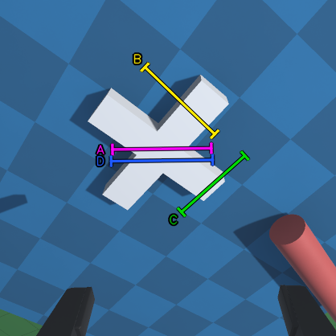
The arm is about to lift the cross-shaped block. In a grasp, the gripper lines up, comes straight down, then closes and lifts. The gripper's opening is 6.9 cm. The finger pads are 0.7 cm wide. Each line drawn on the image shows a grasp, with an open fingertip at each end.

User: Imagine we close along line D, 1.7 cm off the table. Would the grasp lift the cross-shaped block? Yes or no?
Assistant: No
